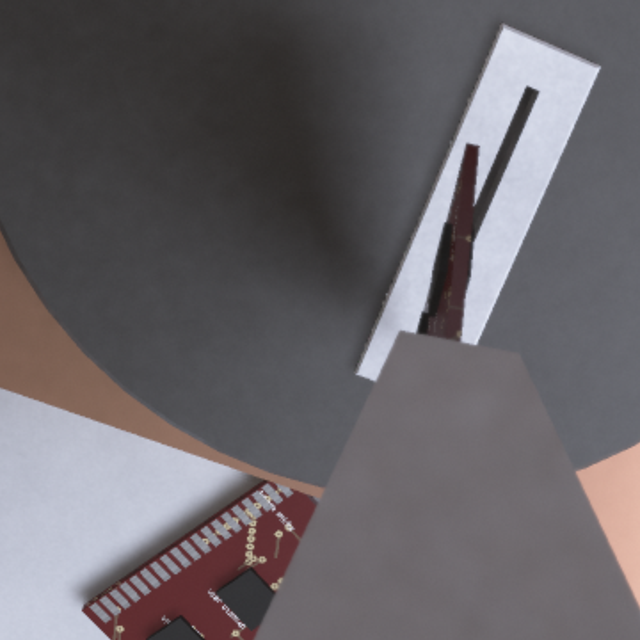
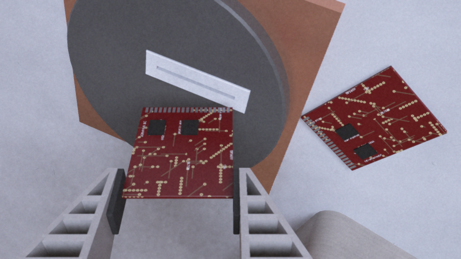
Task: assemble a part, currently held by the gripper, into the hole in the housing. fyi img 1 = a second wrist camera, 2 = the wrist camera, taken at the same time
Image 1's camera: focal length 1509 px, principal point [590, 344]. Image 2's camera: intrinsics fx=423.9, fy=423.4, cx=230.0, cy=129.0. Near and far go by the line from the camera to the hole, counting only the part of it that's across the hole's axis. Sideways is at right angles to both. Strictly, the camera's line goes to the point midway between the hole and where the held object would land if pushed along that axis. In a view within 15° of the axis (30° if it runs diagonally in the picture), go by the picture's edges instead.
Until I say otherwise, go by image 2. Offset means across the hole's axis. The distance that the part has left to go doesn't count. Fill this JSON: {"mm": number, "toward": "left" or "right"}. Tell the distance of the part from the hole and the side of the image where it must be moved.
{"mm": 4, "toward": "left"}
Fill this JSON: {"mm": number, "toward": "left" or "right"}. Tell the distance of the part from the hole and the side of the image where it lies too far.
{"mm": 4, "toward": "right"}
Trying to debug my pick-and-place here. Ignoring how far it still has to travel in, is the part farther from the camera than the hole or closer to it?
Farther
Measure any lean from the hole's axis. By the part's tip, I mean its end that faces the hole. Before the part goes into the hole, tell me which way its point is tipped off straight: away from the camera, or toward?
Away
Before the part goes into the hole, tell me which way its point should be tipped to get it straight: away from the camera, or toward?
Toward
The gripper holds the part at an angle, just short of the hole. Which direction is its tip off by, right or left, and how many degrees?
Left, 18.2 degrees
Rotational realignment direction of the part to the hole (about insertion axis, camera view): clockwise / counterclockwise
clockwise
